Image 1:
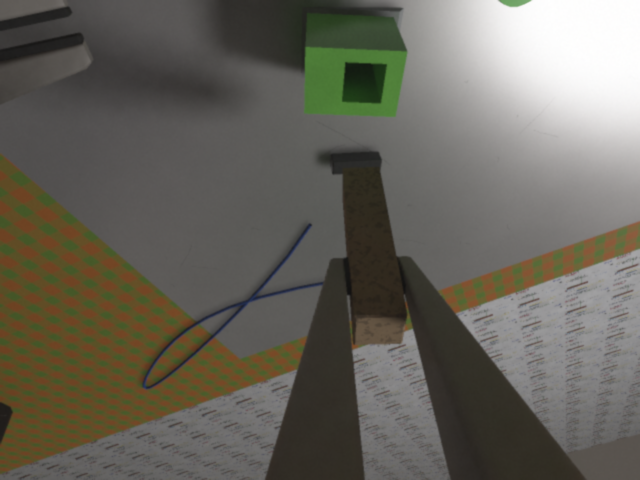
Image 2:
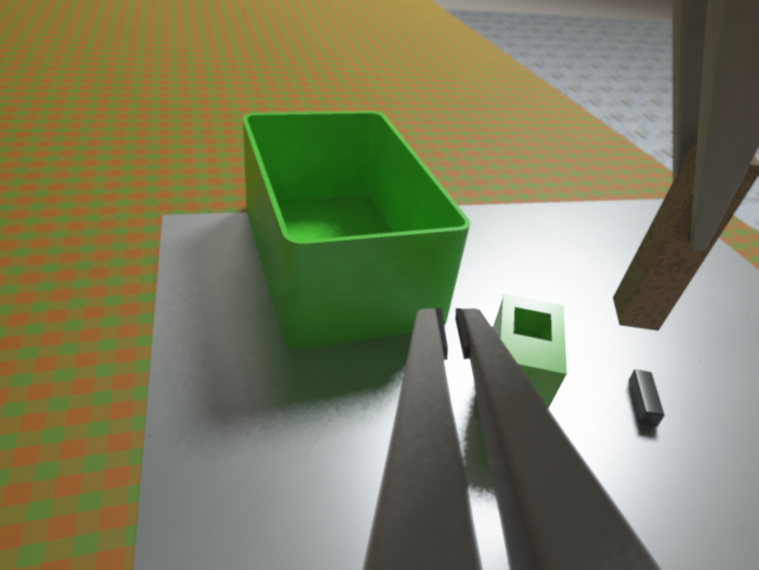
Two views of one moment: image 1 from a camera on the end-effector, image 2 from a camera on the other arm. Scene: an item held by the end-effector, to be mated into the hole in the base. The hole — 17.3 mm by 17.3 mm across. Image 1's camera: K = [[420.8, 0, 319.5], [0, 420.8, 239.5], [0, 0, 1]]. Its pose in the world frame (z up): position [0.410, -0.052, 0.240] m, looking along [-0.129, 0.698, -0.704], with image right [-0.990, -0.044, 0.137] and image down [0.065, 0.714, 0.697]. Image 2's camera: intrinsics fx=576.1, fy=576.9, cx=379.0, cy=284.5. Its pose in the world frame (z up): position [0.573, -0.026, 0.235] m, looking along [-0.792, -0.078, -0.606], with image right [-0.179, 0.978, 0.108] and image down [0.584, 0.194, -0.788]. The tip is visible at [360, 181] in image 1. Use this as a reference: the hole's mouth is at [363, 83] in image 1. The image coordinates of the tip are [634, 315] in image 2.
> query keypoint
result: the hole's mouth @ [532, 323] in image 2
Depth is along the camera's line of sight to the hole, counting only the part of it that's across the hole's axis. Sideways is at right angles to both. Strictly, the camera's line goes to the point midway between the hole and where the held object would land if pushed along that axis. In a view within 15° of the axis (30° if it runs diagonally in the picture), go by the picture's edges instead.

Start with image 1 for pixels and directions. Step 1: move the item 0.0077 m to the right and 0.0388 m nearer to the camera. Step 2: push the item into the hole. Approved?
Not yet. Turn the item 4.4 deg clockwise, as seen from its back end. Then make that move, and slide it straight in.
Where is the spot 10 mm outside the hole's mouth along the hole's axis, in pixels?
[365, 94]
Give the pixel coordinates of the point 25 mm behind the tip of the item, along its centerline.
[364, 217]
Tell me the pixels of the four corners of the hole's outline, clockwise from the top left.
[345, 62], [387, 63], [381, 103], [341, 102]
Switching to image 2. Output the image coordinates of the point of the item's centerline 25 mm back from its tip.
[658, 273]
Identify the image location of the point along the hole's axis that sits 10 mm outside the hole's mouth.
[538, 308]
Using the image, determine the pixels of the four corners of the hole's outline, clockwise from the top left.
[514, 306], [551, 313], [552, 341], [513, 333]
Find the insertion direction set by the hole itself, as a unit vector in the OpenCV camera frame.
[-0.08, 0.70, 0.71]
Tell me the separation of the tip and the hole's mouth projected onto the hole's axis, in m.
0.0156
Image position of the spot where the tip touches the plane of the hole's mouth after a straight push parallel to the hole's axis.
[620, 338]
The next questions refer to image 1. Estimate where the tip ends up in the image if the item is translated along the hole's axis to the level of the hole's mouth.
[357, 162]
